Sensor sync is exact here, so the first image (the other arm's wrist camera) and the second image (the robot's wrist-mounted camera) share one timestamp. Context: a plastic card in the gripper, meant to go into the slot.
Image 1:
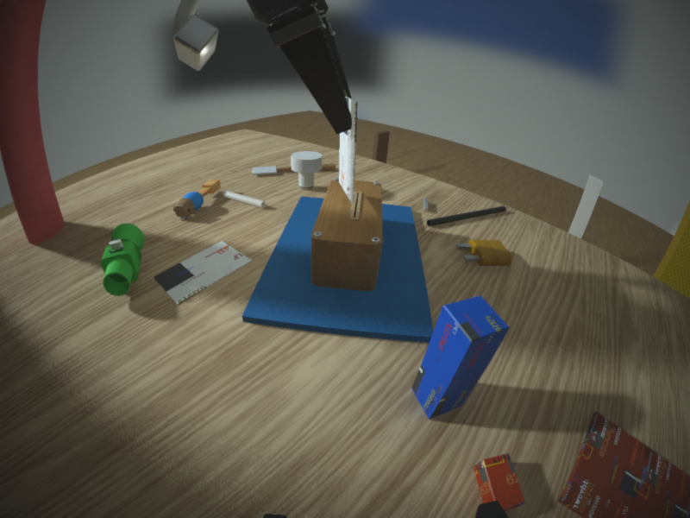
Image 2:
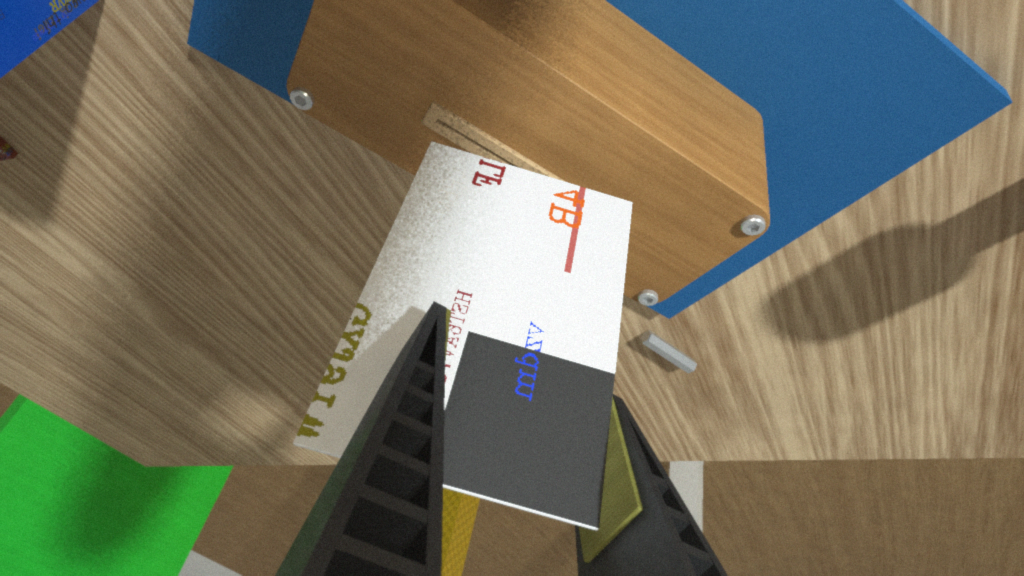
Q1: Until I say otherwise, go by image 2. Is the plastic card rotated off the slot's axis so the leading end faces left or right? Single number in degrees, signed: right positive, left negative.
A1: 0
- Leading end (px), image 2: [532, 172]
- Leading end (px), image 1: [345, 192]
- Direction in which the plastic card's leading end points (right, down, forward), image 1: [-0.02, 0.81, 0.59]
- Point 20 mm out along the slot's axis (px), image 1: [358, 184]
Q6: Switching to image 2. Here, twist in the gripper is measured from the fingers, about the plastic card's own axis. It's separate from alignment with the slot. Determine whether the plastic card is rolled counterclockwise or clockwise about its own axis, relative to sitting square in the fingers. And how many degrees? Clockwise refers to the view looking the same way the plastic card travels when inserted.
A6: Counterclockwise, 18°
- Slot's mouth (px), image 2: [521, 171]
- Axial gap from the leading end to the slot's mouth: 11 mm
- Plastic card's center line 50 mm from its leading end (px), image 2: [491, 323]
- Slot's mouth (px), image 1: [356, 204]
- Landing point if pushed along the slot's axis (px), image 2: [539, 146]
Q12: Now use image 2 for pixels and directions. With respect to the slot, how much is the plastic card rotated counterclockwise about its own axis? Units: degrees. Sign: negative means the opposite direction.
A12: +18
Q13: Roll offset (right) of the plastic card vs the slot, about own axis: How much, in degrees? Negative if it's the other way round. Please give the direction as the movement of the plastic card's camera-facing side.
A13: -18
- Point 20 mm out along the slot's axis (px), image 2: [507, 221]
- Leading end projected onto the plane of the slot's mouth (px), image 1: [345, 203]
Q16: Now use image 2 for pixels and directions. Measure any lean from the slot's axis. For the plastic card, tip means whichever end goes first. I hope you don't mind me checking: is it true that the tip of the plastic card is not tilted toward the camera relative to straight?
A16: Yes
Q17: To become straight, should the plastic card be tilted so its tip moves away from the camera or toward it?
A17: It should be tilted so its tip moves toward the camera.
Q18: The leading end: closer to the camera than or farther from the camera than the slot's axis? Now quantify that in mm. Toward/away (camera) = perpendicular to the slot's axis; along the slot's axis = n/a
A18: Closer, 10 mm
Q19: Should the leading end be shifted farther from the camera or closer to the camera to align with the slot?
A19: Farther
